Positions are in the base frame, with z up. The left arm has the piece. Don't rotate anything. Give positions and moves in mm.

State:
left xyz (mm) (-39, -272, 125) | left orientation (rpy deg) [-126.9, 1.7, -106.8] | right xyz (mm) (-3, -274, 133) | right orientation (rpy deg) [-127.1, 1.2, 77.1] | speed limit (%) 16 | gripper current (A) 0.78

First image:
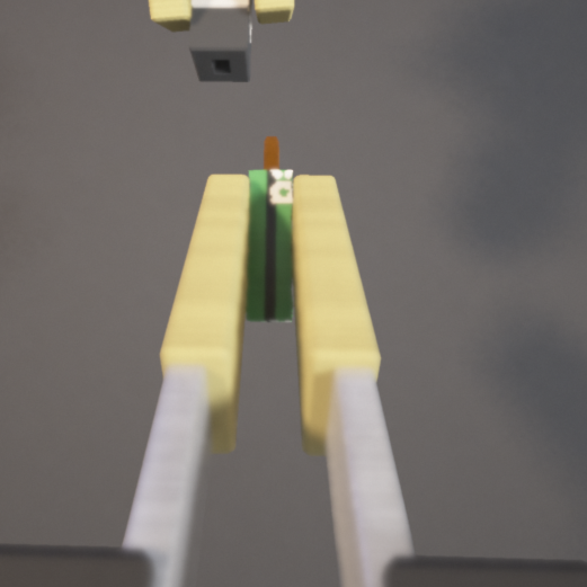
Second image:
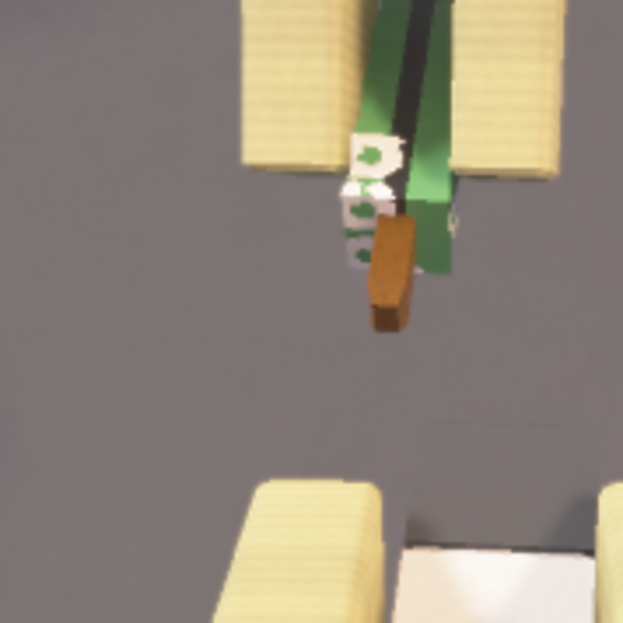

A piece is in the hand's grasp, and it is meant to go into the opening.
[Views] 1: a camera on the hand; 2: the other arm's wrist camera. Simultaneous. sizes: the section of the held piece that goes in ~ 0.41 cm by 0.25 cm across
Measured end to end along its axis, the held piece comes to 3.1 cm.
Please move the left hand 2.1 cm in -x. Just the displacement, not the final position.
(-21, 0, 0)
